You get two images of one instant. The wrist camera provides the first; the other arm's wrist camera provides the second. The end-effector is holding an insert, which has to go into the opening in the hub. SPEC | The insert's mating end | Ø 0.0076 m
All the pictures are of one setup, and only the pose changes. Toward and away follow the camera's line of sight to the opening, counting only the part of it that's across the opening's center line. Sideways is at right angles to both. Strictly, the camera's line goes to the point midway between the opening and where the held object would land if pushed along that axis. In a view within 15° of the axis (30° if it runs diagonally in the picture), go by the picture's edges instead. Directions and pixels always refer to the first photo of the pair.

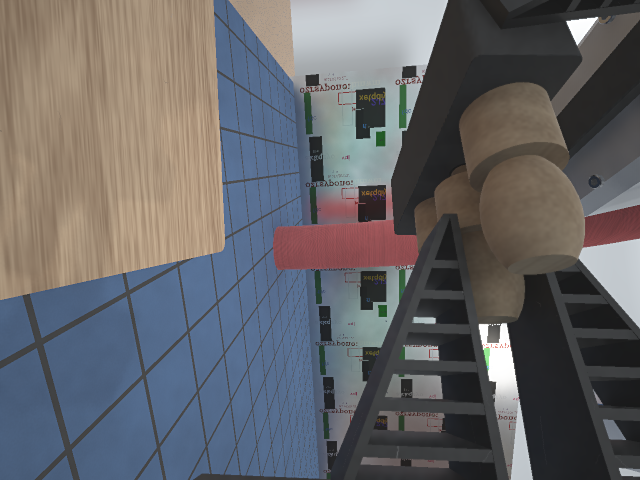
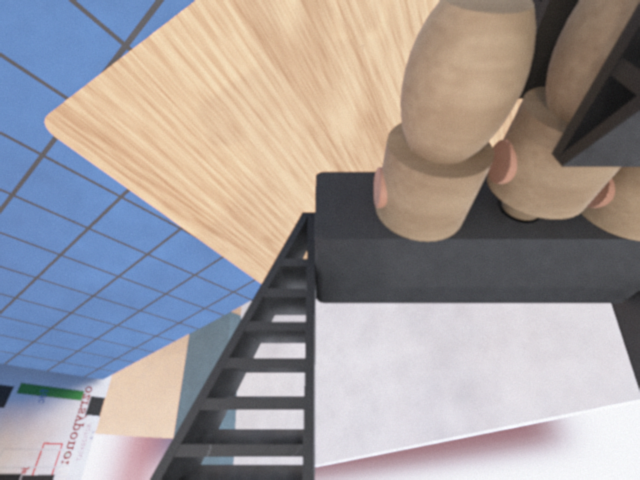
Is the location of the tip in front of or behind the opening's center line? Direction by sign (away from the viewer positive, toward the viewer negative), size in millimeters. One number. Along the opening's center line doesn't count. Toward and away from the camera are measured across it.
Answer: 0

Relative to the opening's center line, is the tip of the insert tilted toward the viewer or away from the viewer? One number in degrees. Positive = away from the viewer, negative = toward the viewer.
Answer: 0

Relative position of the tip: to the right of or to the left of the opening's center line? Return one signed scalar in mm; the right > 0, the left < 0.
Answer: 0

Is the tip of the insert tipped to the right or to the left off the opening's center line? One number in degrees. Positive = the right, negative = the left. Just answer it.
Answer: 0

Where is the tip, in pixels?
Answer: [465, 172]

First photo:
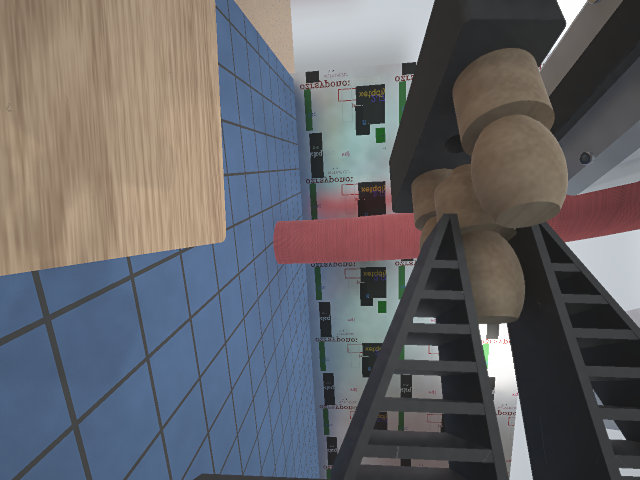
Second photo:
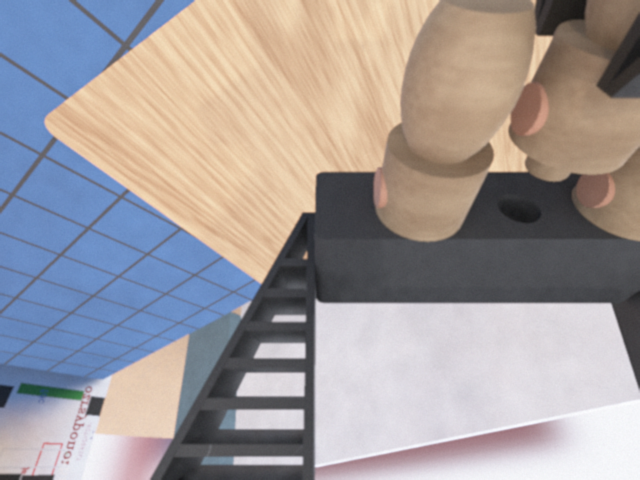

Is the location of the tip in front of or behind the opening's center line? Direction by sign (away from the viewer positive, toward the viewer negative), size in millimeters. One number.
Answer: 0

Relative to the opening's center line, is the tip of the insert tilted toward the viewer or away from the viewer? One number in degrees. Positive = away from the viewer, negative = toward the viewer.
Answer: 0

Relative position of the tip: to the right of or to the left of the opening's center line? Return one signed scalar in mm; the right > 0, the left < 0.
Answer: 0

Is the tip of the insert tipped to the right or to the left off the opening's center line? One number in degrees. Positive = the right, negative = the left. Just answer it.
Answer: 0

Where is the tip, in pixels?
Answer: [464, 172]

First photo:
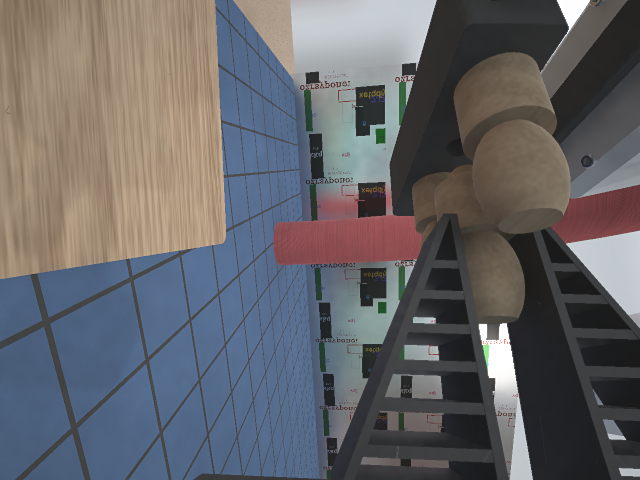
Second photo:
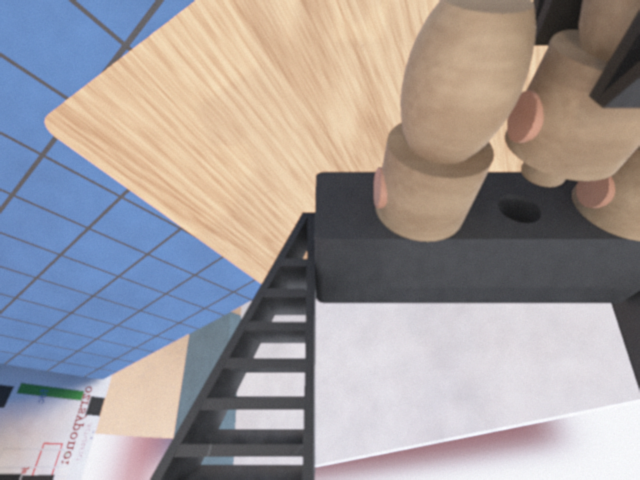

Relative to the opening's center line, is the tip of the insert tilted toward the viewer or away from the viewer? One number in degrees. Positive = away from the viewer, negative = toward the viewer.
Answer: 0

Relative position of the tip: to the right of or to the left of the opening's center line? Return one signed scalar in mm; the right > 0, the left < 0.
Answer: 0

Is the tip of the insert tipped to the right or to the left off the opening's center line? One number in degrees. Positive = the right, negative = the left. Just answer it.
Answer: 0

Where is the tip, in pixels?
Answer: [464, 172]

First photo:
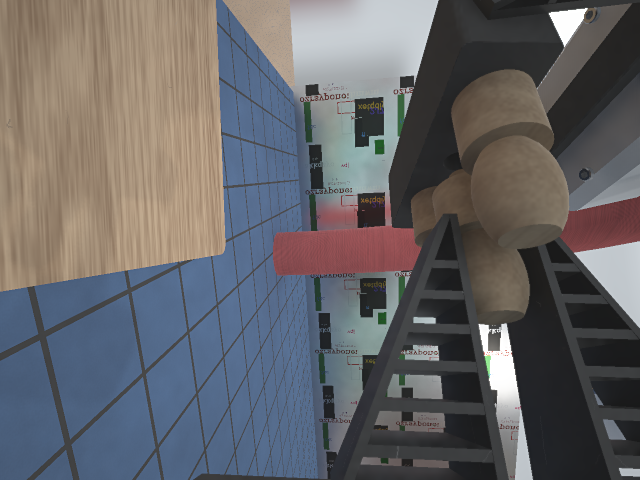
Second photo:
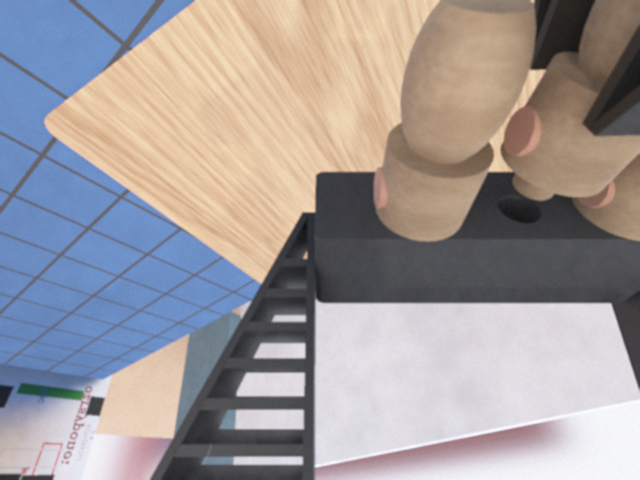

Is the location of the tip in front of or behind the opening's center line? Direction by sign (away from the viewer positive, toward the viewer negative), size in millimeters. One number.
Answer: 0

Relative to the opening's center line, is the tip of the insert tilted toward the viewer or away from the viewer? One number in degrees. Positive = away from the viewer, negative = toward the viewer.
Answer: 4

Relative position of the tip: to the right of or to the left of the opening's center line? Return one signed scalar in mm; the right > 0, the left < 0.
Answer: 0

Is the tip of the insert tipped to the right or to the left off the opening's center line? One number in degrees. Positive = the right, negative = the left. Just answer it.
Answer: -2

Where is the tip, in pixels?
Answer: [461, 177]

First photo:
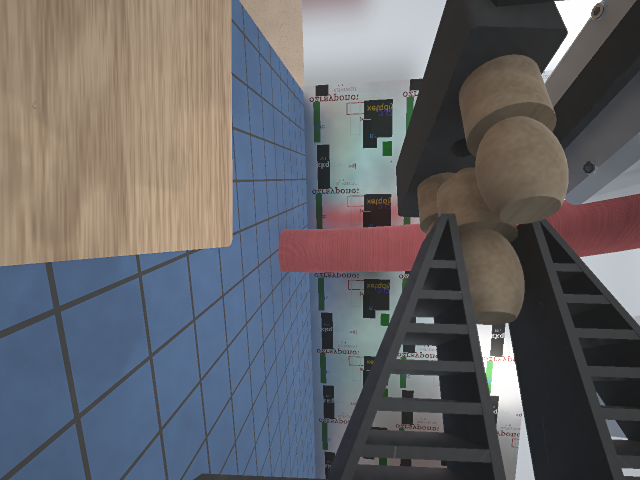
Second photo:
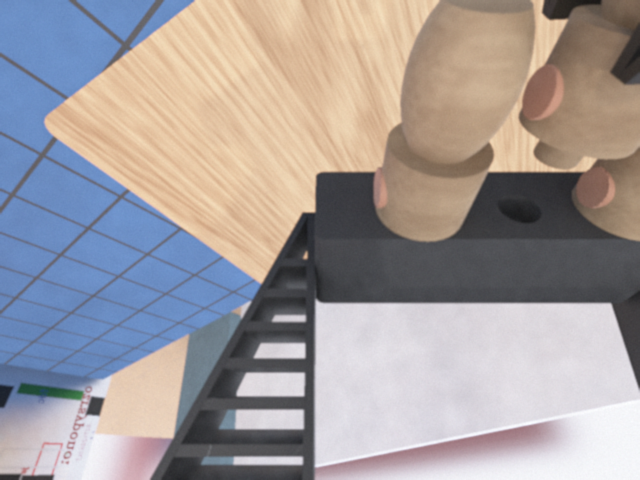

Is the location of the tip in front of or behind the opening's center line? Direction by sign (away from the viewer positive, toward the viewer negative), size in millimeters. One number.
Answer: -2

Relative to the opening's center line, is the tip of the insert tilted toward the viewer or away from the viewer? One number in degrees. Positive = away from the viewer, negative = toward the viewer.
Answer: 3

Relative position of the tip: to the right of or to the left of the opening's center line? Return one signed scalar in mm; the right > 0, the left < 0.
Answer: 0

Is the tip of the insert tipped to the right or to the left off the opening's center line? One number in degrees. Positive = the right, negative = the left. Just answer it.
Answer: 1

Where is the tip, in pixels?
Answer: [468, 175]

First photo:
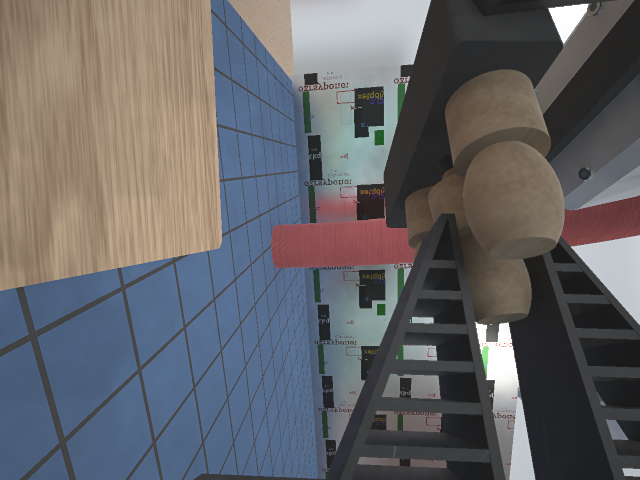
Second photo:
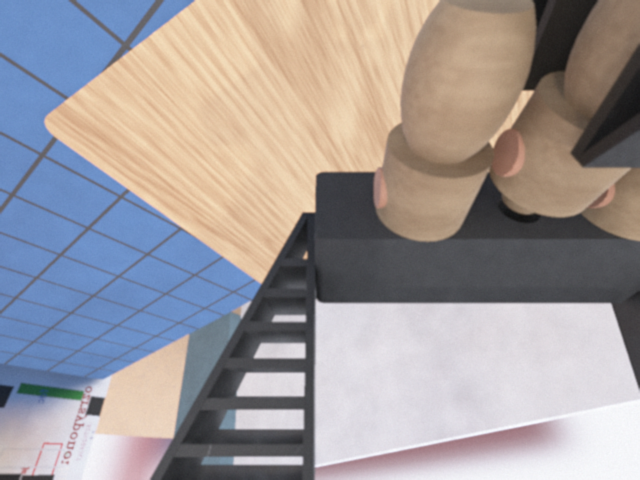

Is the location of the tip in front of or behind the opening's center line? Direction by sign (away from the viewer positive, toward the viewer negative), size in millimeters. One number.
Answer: 2

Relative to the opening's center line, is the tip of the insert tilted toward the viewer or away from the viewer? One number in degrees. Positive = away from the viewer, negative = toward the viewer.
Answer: 1

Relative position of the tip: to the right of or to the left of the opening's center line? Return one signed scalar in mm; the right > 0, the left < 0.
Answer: 0

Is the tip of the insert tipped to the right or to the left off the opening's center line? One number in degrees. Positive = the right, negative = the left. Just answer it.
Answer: -6

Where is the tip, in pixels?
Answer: [455, 174]
